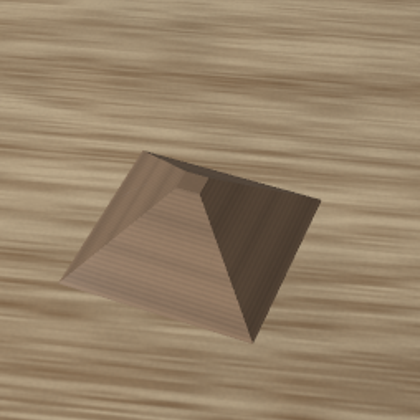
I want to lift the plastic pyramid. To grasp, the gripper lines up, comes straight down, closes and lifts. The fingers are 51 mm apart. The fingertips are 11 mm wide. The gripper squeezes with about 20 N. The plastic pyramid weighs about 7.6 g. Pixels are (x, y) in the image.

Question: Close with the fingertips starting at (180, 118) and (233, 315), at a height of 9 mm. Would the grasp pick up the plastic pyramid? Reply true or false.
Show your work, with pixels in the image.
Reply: Way in: clear.
The fingers overlap it by 6 mm from their tips.
They meet a corner or a slope.
That's too steep for friction to hold.
Answer: false
